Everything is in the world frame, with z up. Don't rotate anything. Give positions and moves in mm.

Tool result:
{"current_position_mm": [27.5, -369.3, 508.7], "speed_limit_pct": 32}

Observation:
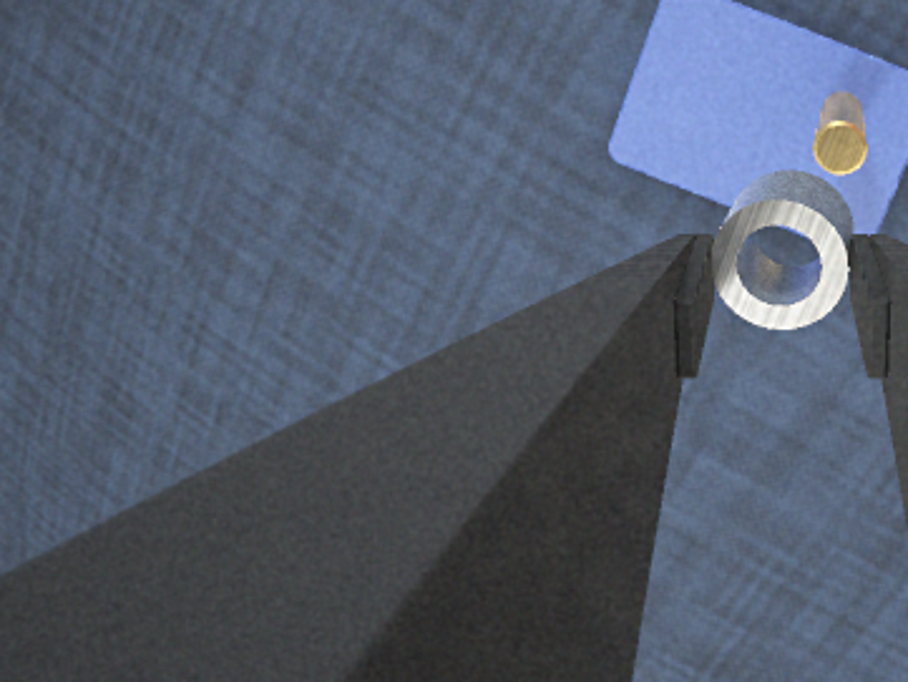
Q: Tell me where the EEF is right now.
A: [27.5, -369.3, 508.7]
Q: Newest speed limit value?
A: 32%
